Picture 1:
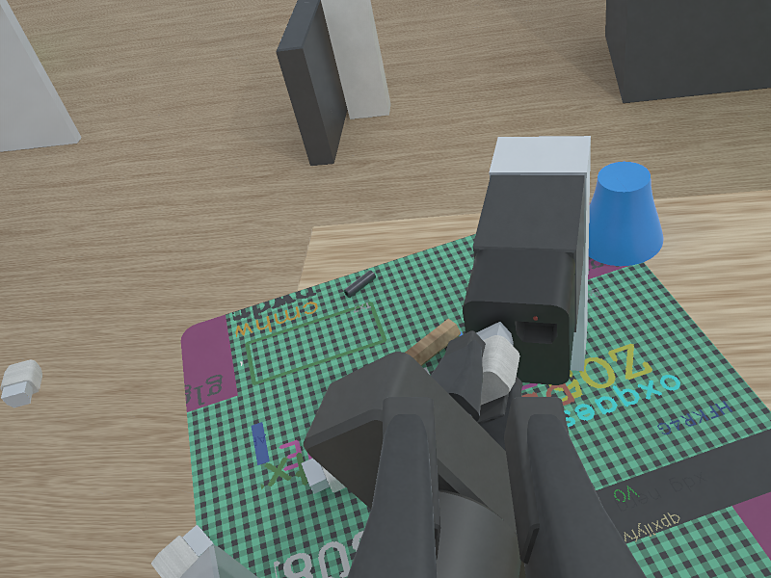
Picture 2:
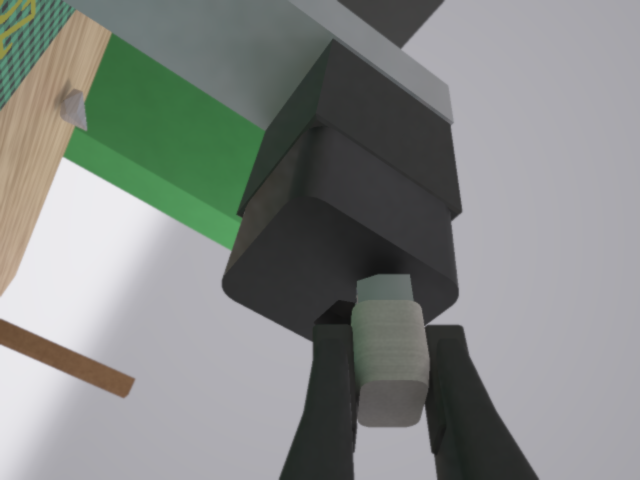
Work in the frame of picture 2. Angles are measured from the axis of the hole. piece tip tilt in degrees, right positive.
-6.0
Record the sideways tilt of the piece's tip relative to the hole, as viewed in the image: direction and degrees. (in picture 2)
Left, 6.0°
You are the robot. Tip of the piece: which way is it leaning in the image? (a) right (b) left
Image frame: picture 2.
b
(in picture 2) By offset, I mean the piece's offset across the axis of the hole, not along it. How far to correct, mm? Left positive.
9.3 mm
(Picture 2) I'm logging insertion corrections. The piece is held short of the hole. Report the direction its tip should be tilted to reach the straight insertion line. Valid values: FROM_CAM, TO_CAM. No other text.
FROM_CAM
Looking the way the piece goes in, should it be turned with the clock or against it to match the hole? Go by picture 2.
With it
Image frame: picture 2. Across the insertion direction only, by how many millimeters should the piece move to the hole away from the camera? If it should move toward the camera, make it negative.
+15.7 mm
